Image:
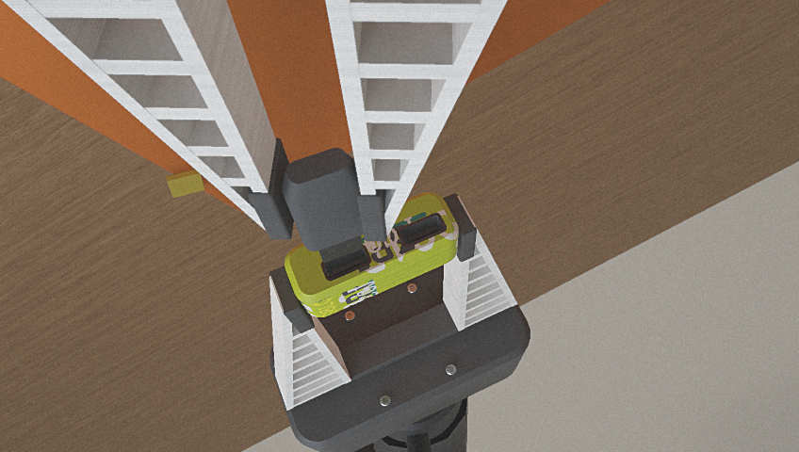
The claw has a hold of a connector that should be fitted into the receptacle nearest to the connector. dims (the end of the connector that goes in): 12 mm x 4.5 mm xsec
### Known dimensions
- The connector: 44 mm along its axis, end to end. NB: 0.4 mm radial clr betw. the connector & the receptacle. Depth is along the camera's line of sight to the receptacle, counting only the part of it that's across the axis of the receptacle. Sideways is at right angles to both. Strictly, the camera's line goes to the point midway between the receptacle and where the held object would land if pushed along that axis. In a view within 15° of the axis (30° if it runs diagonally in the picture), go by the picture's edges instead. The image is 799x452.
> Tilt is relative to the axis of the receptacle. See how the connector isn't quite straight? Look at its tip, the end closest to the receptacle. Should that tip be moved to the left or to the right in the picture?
Right
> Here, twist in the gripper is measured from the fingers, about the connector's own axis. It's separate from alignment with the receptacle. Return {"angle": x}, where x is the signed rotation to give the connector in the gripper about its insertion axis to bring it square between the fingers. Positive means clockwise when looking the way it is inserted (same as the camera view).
{"angle": 23.7}
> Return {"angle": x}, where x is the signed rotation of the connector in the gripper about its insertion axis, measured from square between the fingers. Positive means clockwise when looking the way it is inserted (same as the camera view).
{"angle": -23.7}
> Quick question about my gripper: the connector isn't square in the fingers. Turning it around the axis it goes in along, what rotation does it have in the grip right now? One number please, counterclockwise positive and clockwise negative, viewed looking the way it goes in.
23.7°
